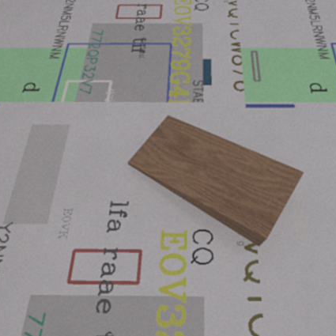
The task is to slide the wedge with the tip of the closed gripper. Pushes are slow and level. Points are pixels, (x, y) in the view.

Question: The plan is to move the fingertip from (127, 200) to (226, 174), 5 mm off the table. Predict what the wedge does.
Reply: It slides, and turns clockwise by about 20° (seen from above).
